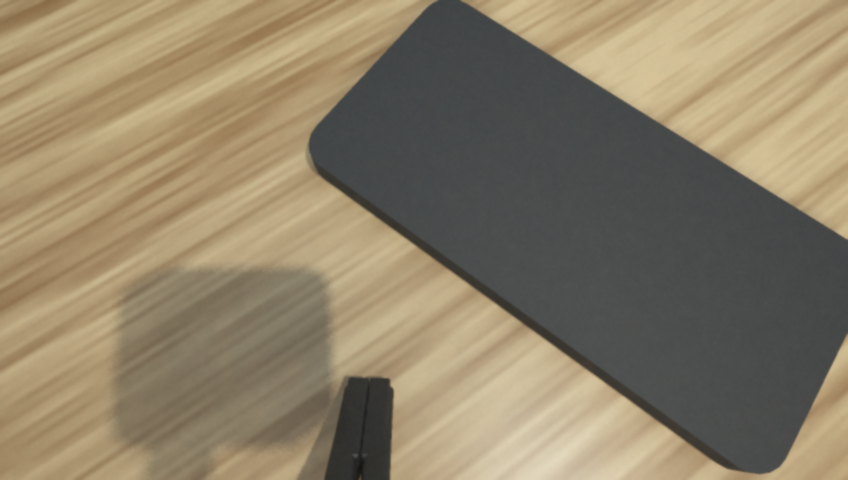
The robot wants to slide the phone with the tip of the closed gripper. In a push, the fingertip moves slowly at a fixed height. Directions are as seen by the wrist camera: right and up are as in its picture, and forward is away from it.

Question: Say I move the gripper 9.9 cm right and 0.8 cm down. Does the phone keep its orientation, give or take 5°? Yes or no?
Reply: No

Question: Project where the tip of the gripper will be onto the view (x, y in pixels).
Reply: (751, 420)

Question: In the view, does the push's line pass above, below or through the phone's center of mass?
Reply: Below it
